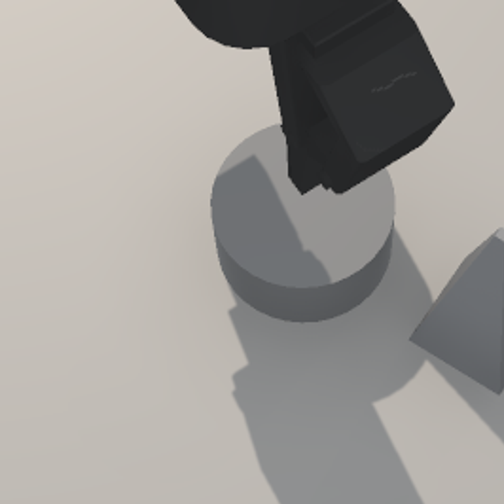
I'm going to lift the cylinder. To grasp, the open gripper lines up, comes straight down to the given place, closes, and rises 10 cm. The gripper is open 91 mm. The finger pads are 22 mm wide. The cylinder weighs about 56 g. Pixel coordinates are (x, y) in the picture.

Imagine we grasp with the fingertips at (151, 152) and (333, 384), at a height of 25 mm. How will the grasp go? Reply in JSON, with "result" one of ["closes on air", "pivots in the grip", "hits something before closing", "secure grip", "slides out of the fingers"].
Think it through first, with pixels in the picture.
Way in: clear.
The fingers overlap it by 2 mm from their tips.
They meet a corner or a slope.
That's too steep for friction to hold.
Answer: {"result": "slides out of the fingers"}
